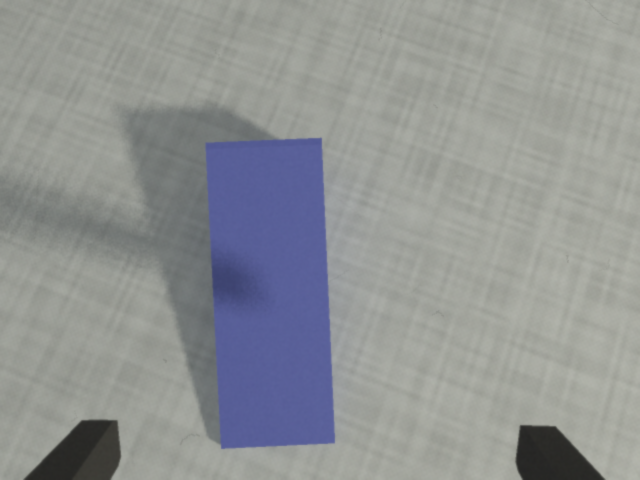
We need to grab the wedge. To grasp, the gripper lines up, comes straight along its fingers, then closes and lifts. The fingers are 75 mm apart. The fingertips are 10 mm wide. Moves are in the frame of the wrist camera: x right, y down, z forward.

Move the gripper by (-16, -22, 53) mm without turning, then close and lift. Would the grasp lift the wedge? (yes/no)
yes

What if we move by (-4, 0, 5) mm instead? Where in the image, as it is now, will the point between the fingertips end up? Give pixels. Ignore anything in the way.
(296, 430)
